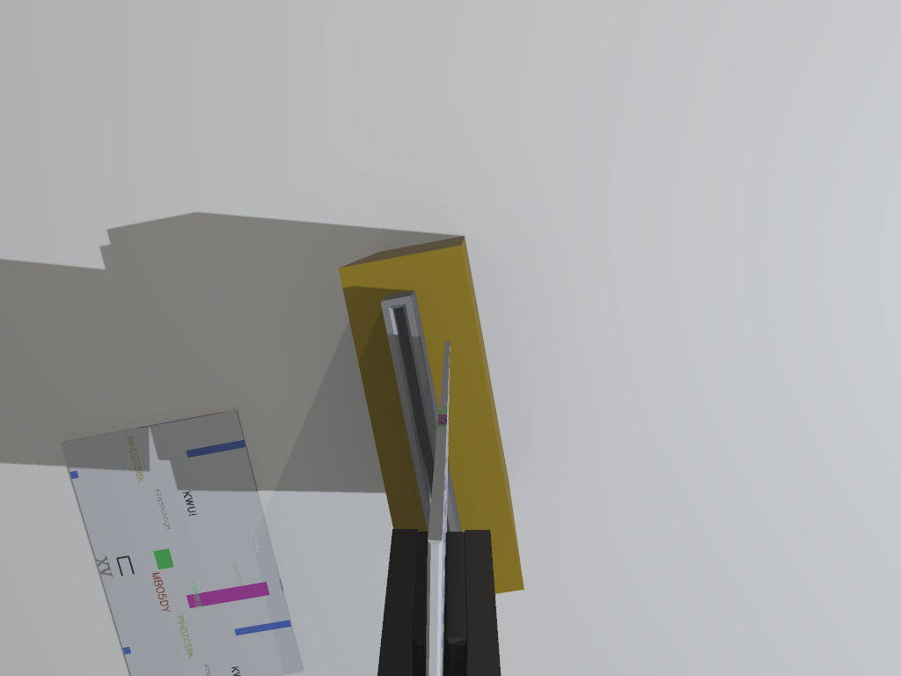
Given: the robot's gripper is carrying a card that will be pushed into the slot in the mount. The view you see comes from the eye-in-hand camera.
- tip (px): (445,483)
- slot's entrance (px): (425,450)
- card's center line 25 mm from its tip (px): (443,539)
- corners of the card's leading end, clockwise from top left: (444,348), (449,348), (445,611), (440,611)
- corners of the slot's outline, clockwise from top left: (392,311), (403,309), (457,580), (447,582)
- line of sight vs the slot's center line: 19.3 degrees
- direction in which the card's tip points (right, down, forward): [0.01, -0.14, 0.99]
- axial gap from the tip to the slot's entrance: 2.1 mm
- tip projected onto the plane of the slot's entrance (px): (445,479)
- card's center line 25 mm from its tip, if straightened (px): (439,544)
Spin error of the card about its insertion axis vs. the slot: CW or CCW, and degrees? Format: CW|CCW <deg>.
CW 11.4
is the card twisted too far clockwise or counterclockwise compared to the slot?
clockwise
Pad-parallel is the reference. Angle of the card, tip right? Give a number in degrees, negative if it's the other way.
0.7
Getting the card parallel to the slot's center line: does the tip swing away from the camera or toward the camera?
toward
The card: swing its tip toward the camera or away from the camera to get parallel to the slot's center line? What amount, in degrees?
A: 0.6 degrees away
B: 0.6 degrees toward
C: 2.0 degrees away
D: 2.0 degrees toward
D
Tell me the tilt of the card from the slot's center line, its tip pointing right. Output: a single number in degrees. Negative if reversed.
-1.1
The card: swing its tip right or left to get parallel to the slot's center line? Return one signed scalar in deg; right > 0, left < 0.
1.1
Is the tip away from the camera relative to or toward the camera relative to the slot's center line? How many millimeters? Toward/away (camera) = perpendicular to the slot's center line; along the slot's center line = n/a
away, 5.2 mm
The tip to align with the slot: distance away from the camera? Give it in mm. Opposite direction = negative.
-5.2
